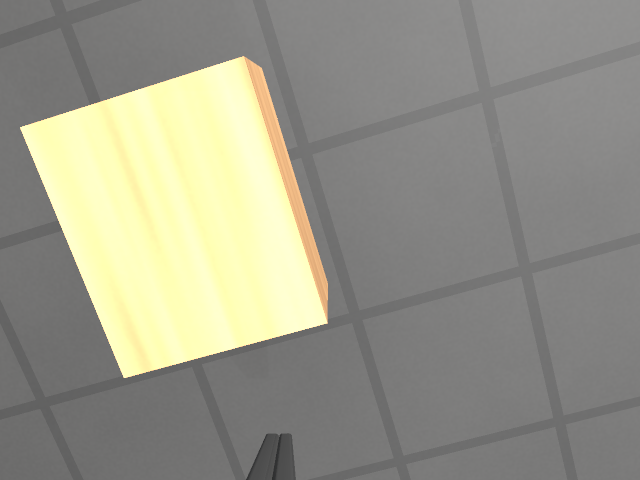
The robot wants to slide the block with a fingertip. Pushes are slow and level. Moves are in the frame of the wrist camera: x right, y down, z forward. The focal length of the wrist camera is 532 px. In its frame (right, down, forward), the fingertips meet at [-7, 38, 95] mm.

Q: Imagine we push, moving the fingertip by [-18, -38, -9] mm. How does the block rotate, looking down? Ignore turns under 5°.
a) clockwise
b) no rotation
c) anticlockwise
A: a

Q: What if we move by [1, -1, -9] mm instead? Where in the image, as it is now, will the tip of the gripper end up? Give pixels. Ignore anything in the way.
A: [279, 464]
